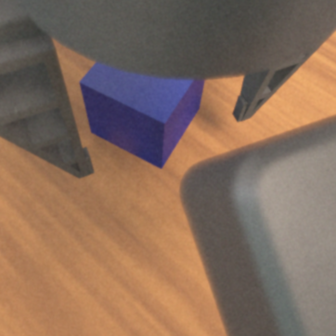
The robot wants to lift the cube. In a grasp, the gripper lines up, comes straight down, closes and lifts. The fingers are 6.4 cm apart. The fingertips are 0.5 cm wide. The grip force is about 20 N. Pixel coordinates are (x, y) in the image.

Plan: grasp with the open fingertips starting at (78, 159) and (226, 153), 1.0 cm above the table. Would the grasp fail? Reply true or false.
true
